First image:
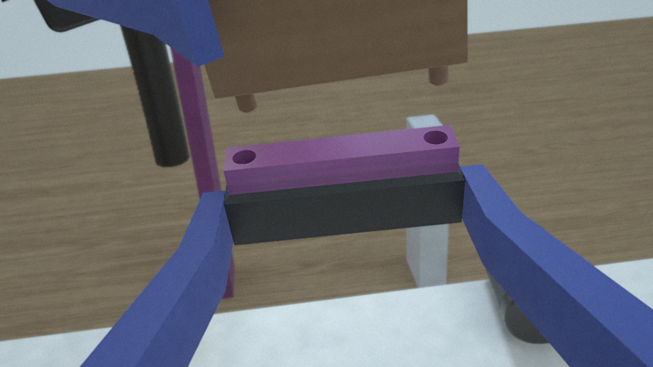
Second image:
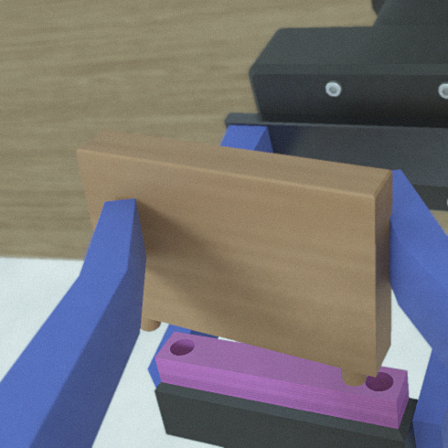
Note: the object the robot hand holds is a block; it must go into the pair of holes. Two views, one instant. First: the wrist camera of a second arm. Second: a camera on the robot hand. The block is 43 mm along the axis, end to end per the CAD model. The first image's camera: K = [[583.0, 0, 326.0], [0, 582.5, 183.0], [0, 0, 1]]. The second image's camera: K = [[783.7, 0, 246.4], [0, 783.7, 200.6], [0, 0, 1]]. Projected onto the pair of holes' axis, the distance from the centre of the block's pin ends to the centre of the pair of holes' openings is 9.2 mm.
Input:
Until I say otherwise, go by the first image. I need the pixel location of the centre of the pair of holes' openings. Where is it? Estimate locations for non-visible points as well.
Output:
(339, 147)

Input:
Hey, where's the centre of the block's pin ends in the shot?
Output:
(342, 95)

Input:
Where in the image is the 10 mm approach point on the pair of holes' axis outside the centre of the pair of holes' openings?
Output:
(336, 110)

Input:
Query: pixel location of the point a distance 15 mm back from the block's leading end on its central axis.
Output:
(332, 36)

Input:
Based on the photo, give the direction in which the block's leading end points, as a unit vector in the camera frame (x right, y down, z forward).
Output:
[0.15, 0.76, 0.63]

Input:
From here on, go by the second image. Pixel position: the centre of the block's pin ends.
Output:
(246, 351)

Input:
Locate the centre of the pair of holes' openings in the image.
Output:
(275, 363)

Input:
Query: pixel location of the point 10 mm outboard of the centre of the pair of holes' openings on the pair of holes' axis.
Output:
(268, 325)

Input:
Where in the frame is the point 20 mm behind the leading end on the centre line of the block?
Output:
(236, 269)

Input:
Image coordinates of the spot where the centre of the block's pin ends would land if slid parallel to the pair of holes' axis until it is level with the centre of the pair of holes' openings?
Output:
(253, 386)

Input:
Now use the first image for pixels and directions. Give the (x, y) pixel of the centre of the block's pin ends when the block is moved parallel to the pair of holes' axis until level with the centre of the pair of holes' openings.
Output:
(344, 128)

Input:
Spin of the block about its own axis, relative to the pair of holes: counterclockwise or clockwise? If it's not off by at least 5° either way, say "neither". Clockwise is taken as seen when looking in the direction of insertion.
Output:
neither

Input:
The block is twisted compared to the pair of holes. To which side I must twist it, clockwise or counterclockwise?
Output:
Counterclockwise

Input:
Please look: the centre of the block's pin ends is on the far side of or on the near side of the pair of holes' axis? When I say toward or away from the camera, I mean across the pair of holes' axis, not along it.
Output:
Far side

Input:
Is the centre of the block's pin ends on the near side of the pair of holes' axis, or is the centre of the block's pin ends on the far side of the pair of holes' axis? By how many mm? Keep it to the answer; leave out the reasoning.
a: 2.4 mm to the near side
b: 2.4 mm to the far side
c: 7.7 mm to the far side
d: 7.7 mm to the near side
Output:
c

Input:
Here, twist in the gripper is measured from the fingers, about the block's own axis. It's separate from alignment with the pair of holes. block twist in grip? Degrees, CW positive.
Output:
+30°

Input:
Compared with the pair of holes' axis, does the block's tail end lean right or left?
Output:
Left

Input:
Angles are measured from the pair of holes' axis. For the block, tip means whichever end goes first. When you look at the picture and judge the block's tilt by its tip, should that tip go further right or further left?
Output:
The tip should go further left.

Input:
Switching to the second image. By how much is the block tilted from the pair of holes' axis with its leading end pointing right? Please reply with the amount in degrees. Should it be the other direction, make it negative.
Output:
-3

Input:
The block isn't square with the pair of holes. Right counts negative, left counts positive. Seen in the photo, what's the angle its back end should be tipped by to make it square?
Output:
3°
